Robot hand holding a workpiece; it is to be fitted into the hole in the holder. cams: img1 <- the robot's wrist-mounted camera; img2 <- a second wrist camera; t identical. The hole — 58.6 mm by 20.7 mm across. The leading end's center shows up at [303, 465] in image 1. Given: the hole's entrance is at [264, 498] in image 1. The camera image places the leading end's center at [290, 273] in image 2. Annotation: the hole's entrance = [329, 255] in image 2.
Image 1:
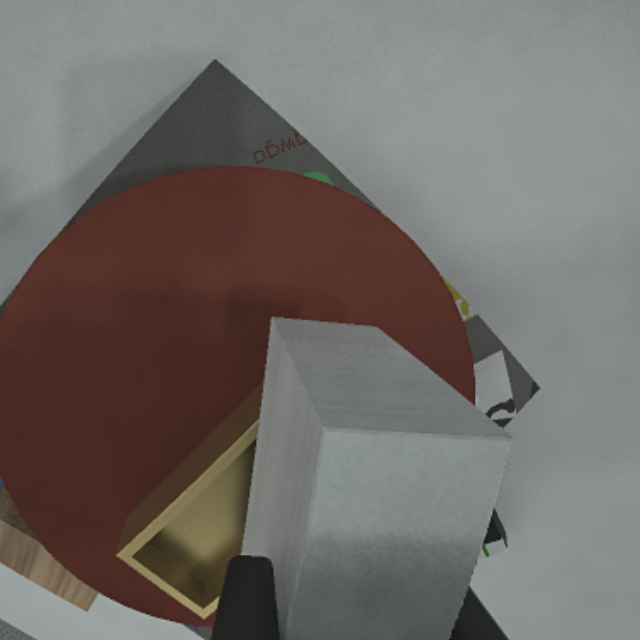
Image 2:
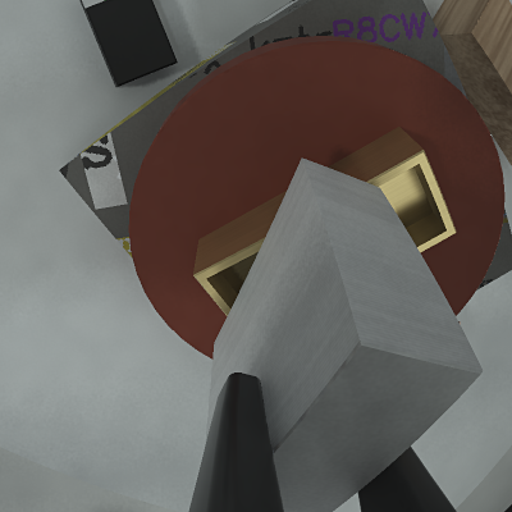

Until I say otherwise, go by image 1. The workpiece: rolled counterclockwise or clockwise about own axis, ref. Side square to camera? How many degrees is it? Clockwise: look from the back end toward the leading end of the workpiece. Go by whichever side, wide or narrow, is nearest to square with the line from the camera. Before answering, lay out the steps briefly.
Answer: Across its leading end, its midline runs from [253, 461] to [352, 468]
Square to the camera, that would run from [255, 480] to [351, 449]
So it's rolled about 24° clockwise
Answer: clockwise, 24°

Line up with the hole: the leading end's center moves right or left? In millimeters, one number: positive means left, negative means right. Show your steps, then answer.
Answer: Leading end at [303, 465], hole at [264, 498]
Gap along the axis ≈ 0.2 mm
Pushed straight in, it lands at [303, 465]
Its miss has a component of 46.1 px right
Scale that way ≈ 5.05 px/mm
Offset = 46.1 / 5.05 = 9.1 mm
Answer: 9.1

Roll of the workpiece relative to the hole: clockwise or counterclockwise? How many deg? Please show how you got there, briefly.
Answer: Across its leading end, its midline runs from [253, 461] to [352, 468]
Matched to the hole, that would run from [267, 434] to [337, 494]
So it's rolled about 37° counterclockwise
Answer: counterclockwise, 37°

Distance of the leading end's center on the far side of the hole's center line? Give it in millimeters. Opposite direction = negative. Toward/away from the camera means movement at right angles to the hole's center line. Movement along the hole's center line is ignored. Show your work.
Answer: Image 1: leading end at [303, 465], hole at [264, 498]
Image 2: leading end at [290, 273], hole at [329, 255]
Let g be the gap along the axis, d the offset away from image 1's camera, and s the offset to the right in image 1
s ≈ 9.1 mm
In image 1 it looks -5.2 mm out along the axis: 0.48 g + 0.88 d - 0.07 s = -5.2
In image 2 it looks 1.5 mm out along the axis: 0.57 g - 0.77 d - 0.3 s = 1.5
Solving: g = 0.2 mm, d = -5.3 mm
Answer: -5.3

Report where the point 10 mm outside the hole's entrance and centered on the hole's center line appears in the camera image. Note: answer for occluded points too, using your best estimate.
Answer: [267, 523]

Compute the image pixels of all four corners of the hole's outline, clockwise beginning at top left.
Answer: [131, 556], [333, 361], [403, 428], [203, 609]

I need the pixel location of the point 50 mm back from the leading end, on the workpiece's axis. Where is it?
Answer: [354, 631]

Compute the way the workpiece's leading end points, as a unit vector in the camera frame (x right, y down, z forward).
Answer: [0.04, -0.21, 0.98]

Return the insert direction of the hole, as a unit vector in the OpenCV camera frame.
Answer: [0.04, -0.21, 0.98]

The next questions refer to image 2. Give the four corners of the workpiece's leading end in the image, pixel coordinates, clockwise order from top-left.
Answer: [301, 157], [379, 187], [279, 359], [214, 342]

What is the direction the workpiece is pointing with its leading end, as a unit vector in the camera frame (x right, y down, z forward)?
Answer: [0.10, -0.47, 0.88]

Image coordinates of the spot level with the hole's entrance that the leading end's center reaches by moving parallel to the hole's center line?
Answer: [290, 273]

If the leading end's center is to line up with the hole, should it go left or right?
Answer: right

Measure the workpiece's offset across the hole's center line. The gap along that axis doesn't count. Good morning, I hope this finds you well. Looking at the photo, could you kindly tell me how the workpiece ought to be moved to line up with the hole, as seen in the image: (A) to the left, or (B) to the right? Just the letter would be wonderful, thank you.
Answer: B
